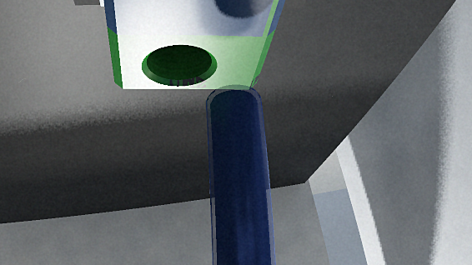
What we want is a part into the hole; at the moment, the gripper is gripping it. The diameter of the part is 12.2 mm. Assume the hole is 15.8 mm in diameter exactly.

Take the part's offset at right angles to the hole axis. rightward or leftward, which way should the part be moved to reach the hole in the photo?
leftward
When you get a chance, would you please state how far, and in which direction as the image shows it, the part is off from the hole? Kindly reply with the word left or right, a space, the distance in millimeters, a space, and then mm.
right 12 mm
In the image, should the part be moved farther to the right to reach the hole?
No
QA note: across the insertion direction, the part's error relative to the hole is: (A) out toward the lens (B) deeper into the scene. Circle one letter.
A
